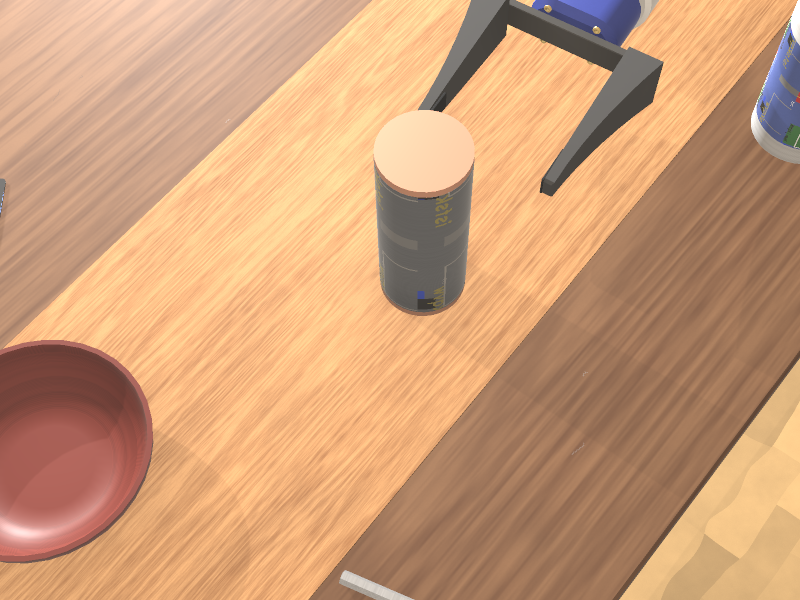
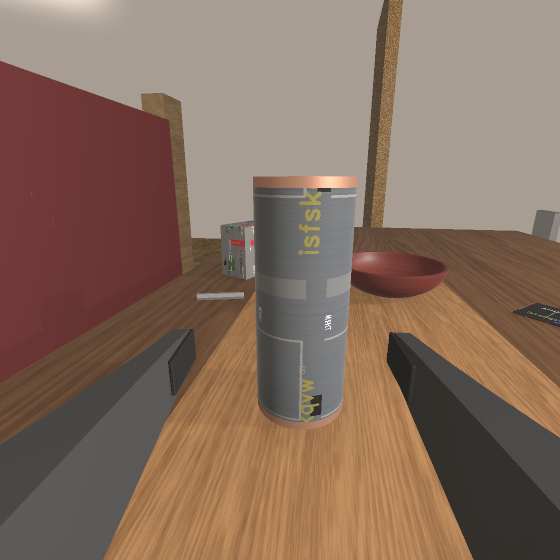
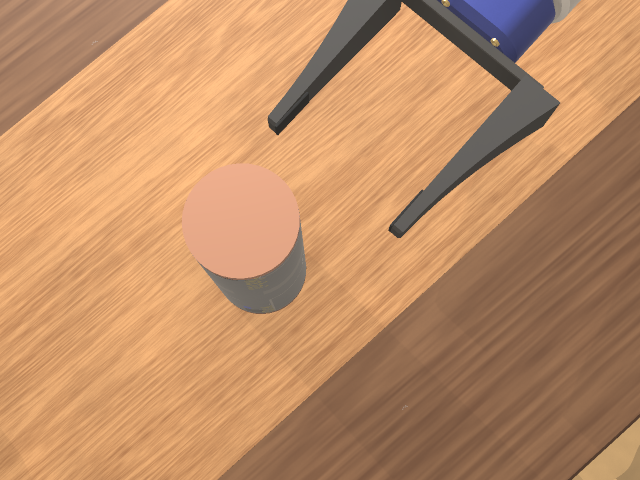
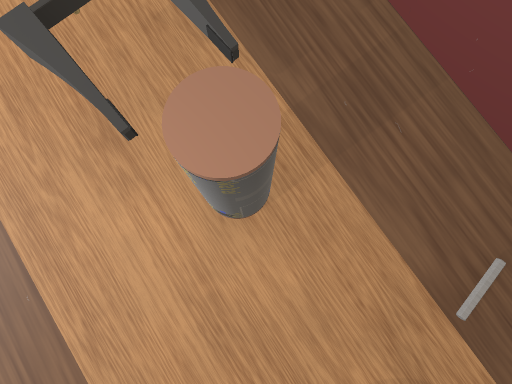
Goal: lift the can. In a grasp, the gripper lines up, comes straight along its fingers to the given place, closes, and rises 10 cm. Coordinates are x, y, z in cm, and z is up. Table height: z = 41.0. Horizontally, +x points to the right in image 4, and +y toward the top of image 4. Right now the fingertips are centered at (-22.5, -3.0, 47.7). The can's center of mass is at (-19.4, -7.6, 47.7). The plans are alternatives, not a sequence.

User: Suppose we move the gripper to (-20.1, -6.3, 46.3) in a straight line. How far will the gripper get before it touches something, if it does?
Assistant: All the way

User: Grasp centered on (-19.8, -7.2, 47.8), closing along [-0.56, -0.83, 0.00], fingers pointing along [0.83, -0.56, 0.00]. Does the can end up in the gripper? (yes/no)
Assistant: yes

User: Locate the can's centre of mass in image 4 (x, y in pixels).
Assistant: (231, 162)
